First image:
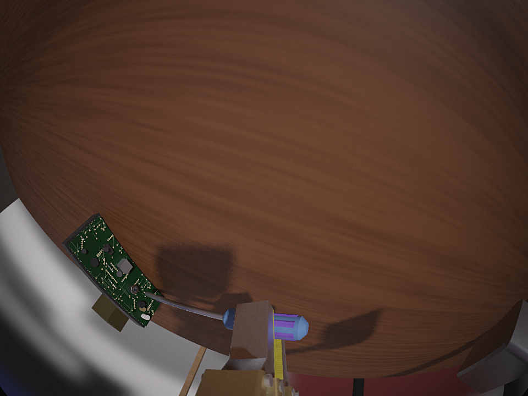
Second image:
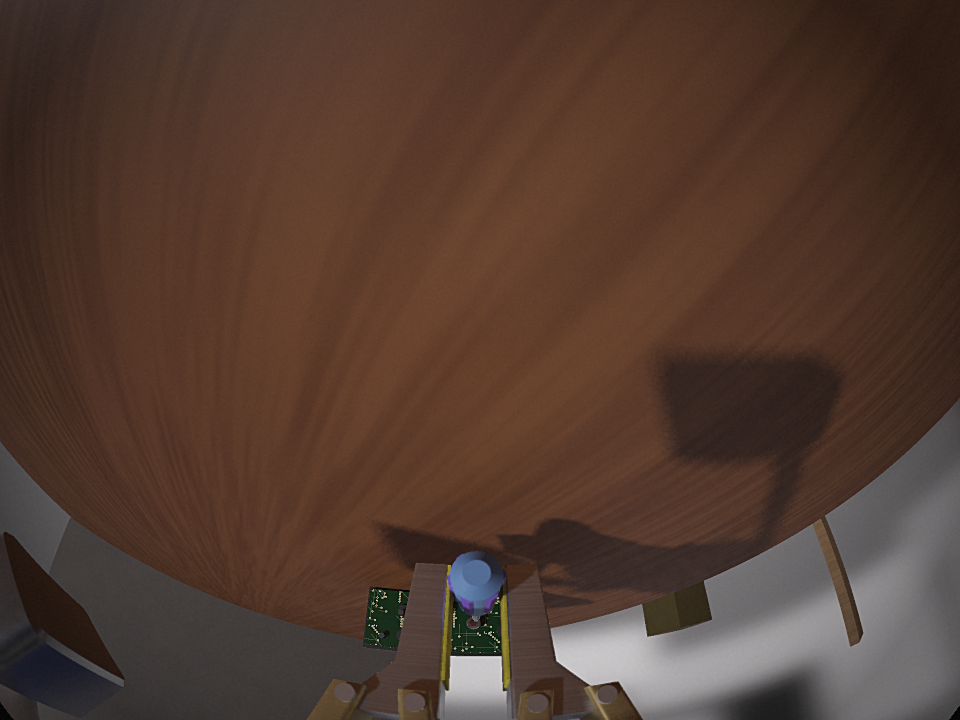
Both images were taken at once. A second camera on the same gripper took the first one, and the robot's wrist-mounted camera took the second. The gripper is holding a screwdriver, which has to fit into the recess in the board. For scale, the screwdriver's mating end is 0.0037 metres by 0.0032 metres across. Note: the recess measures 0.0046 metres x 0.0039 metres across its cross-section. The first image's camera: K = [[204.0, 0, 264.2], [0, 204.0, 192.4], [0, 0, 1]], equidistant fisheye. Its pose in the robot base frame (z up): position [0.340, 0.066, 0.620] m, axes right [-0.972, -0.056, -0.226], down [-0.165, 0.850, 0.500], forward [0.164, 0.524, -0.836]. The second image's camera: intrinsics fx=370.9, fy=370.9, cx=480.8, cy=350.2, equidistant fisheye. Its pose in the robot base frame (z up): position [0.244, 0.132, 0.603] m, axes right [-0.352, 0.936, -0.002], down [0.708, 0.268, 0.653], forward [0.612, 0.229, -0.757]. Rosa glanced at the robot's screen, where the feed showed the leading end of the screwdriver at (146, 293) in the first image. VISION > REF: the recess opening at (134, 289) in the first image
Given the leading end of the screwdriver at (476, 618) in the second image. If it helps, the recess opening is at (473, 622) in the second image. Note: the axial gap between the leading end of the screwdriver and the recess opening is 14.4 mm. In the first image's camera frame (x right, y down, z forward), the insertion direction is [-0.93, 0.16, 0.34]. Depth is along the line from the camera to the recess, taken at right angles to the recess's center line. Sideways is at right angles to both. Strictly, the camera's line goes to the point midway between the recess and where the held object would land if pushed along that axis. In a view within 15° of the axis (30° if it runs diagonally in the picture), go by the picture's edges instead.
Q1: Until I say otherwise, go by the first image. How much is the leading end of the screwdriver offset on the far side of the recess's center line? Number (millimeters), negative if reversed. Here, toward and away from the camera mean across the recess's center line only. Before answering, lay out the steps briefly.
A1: Leading end at (146, 293), recess at (134, 289)
Gap along the axis ≈ 14.4 mm
Pushed straight in, it lands at (136, 290)
Its miss has a component of 1.9 px farther from the camera
Scale that way ≈ 1.01 px/mm
Offset = 1.9 / 1.01 = 1.9 mm
Answer: 1.9

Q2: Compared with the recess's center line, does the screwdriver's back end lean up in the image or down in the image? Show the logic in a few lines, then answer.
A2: Leading end at (146, 293)
50 mm back along its center line: (193, 309)
If it were straight, that would be at (193, 305)
The difference has a component of 4.1 px down in the image
At about 1.55 px/mm, that's 4.1 / 1.55 = 2.6 mm
Its back end leans asin(2.6 / 50) = 3° that way, so its leading end points up in the image
Answer: down

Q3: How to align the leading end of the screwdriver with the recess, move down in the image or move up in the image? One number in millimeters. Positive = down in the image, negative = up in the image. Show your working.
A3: Leading end at (146, 293), recess at (134, 289)
Gap along the axis ≈ 14.4 mm
Pushed straight in, it lands at (136, 290)
Its miss has a component of 0.4 px down in the image
Scale that way ≈ 1.18 px/mm
Offset = 0.4 / 1.18 = 0.3 mm
Answer: -0.3

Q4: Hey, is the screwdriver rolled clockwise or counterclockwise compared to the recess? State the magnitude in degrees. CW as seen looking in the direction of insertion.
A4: Can't tell exactly from this view: probably between 17 degrees clockwise and 20 degrees counterclockwise. A closer look or another angle would help.

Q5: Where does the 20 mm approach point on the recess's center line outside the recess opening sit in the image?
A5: (148, 294)

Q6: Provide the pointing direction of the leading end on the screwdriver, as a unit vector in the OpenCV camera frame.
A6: [-0.92, 0.11, 0.37]

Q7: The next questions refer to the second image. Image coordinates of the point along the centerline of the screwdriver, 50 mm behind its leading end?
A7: (476, 607)

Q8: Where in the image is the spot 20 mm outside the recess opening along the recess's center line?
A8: (472, 617)

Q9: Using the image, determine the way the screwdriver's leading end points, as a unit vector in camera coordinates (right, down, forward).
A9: [-0.01, 0.73, 0.69]

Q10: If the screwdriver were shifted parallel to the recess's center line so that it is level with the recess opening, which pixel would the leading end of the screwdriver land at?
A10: (476, 621)
